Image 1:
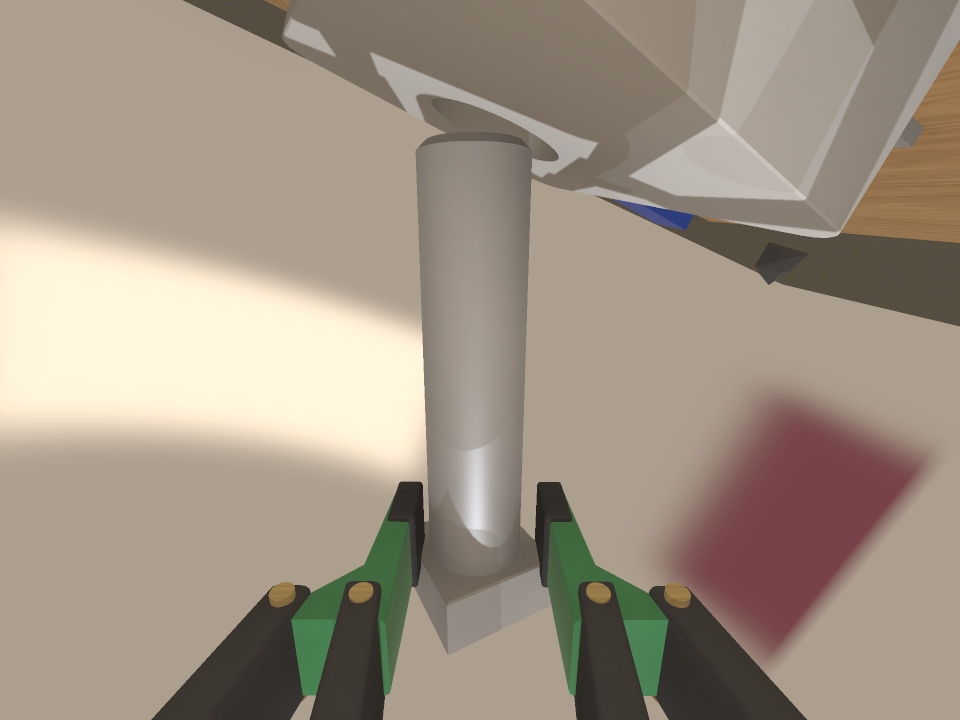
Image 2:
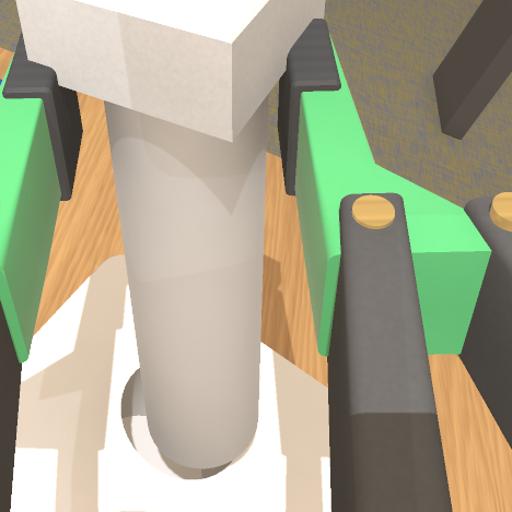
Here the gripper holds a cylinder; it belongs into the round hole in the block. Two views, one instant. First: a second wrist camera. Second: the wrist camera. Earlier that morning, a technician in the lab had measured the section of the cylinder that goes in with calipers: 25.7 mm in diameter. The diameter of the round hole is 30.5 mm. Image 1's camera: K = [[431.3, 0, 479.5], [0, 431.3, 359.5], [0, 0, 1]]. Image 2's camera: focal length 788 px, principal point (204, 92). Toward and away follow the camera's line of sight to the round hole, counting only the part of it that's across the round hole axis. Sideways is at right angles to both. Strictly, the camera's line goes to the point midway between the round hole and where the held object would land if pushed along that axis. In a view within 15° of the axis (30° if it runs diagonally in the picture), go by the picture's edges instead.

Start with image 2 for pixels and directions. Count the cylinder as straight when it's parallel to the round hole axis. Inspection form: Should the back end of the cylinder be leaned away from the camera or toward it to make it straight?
The back end should be leaned 12° away from the camera.

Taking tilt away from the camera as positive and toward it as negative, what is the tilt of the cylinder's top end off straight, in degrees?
-12°

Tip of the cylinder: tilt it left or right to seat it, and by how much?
Left by 18°

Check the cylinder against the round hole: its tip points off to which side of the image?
Right

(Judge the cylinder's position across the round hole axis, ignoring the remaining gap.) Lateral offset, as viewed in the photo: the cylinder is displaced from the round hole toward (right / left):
Right

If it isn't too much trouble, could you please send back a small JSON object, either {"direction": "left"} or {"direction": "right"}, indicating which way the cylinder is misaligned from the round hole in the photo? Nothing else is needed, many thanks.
{"direction": "right"}

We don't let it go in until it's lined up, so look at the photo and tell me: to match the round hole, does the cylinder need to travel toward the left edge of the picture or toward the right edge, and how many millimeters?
Toward the left edge, 4 mm
